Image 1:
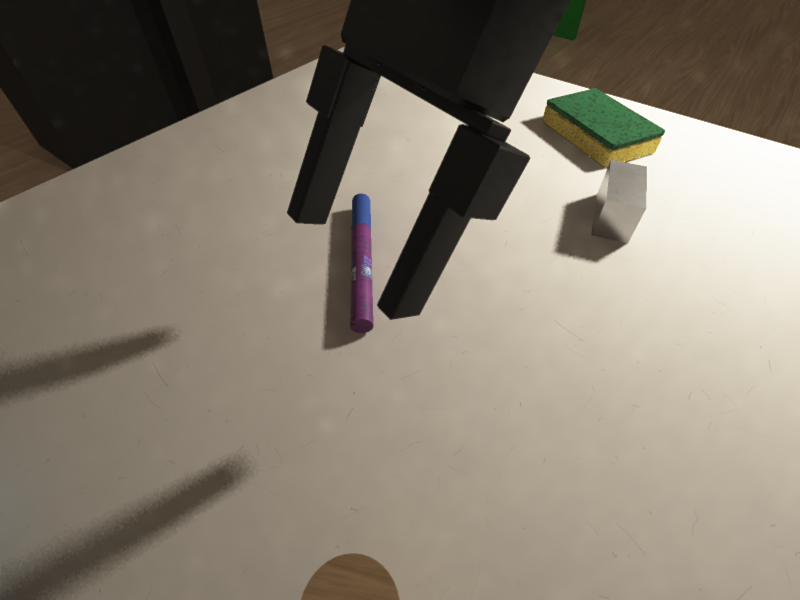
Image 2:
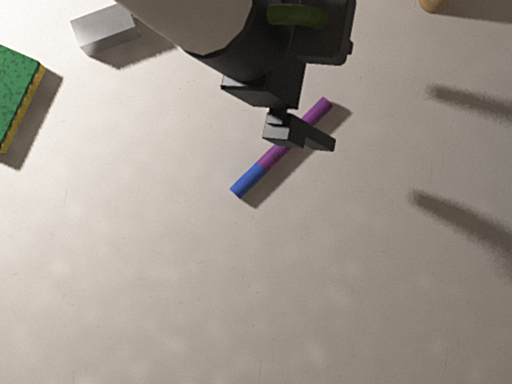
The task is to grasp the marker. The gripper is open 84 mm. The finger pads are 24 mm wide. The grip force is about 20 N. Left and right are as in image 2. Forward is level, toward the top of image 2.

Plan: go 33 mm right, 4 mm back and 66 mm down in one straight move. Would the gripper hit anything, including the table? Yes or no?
Yes
